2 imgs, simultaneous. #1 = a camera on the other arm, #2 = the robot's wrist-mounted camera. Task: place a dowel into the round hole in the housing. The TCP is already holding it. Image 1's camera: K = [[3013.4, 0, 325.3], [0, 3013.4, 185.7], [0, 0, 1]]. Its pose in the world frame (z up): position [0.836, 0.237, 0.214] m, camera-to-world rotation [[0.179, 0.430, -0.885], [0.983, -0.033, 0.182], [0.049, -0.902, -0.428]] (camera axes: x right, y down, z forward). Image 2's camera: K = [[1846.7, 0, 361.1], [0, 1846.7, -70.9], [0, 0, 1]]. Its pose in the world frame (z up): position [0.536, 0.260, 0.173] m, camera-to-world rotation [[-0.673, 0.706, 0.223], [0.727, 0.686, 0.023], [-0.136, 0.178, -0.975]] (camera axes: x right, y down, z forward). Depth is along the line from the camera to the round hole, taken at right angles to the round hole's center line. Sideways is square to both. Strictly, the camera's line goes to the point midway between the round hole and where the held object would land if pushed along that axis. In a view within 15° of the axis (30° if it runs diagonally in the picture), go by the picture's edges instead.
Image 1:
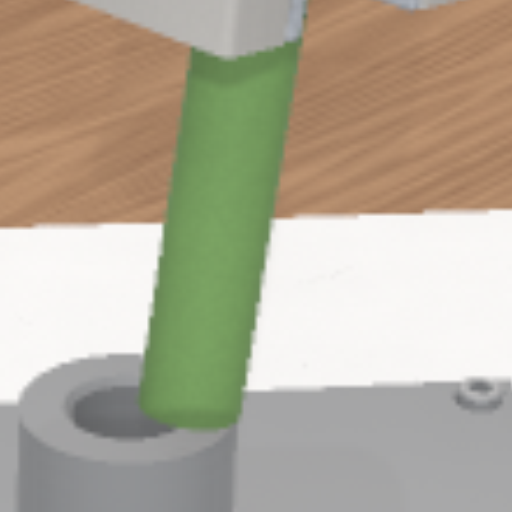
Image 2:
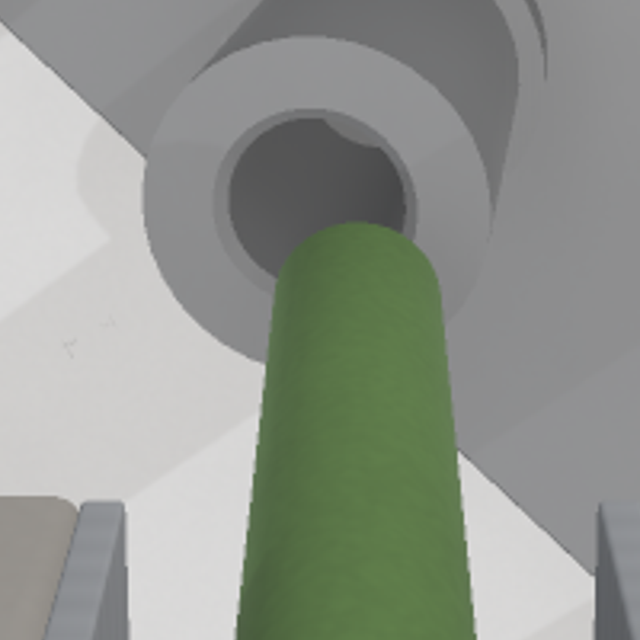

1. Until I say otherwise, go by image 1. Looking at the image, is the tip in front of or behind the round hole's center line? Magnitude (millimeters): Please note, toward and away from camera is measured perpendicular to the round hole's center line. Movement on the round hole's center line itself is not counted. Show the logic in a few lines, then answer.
Image 1: tip at (189, 407), round hole at (127, 406)
Image 2: tip at (357, 301), round hole at (314, 208)
Let g be the gap along the axis, d the offset away from image 1's camera, and s the offset to the right in image 1
s ≈ 6.1 mm
In image 1 it looks 0.1 mm out along the axis: 0.87 g + 0.49 d - 0.01 s = 0.1
In image 2 it looks 3.9 mm out along the axis: 0.36 g - 0.84 d + 0.4 s = 3.9
Solving: g = 0.9 mm, d = -1.3 mm
Final answer: 1.3 mm in front

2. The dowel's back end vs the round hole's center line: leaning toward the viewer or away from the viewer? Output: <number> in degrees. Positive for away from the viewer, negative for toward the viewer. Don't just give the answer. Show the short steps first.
If it were straight, the dowel would be seen about 60° from end-on
It's seen about 65° from end-on
Its back end leans 65 - 60 = 5° away from the viewer, so its tip points toward the viewer
Final answer: +5

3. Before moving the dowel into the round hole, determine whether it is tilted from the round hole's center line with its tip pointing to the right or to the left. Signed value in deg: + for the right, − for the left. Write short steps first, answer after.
Tip at (189, 407)
30 mm back along its center line: (233, 125)
If it were straight, that would be at (198, 132)
The difference has a component of 35.3 px to the right
At about 10.49 px/mm, that's 35.3 / 10.49 = 3.4 mm
Its back end leans asin(3.4 / 30) = 7° that way, so its tip points to the left
Final answer: -7

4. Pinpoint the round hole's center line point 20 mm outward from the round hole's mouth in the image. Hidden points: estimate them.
(132, 226)

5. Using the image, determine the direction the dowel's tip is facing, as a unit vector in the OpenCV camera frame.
[-0.16, 0.93, 0.34]

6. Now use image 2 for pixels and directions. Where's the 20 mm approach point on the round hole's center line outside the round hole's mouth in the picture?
(251, 335)

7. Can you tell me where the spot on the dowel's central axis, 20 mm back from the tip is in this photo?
(356, 461)

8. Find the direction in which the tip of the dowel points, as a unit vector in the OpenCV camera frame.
[0.00, -0.21, 0.98]

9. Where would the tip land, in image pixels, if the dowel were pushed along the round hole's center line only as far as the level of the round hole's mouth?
(359, 296)

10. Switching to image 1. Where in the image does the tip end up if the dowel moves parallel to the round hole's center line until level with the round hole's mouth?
(189, 414)
